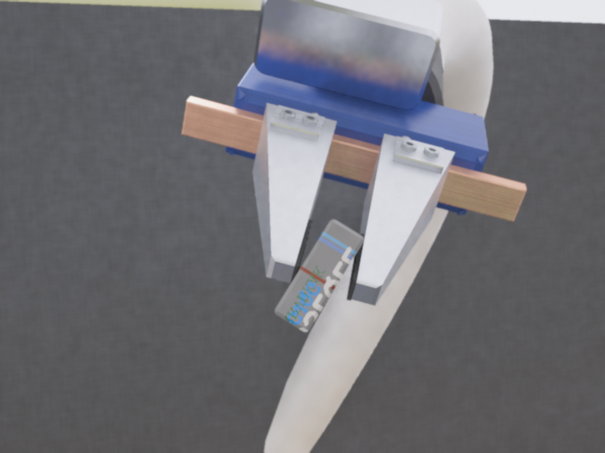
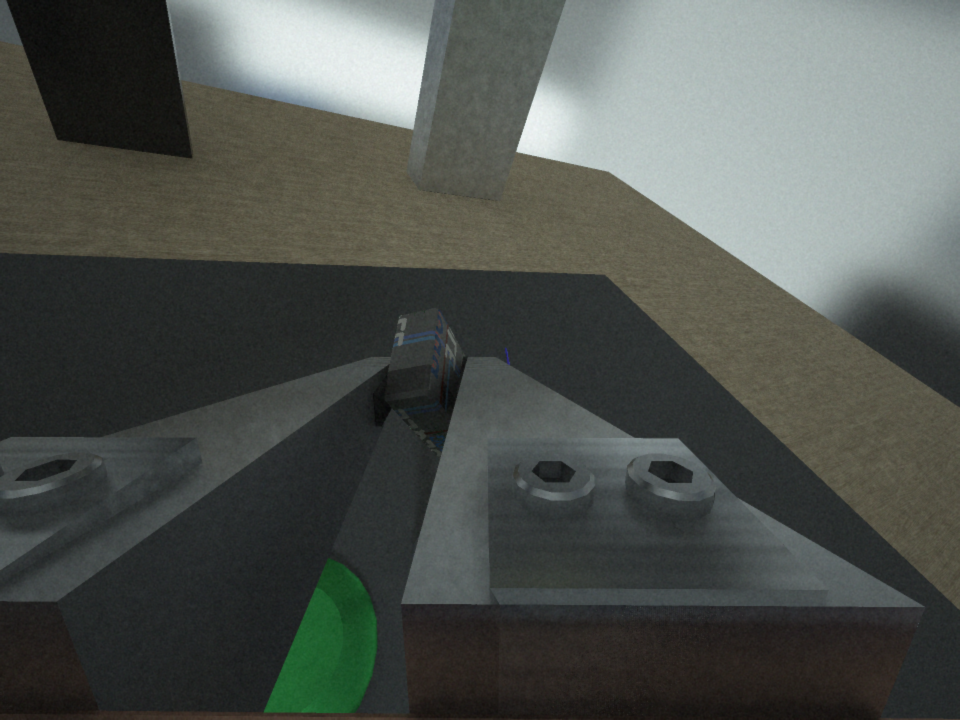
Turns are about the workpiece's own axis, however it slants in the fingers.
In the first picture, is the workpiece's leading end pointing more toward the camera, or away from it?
toward
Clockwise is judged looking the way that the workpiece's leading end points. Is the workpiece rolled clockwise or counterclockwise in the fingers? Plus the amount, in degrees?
counterclockwise, 17 degrees
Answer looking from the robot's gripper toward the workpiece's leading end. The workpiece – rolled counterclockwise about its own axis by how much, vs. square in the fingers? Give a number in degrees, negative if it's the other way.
17
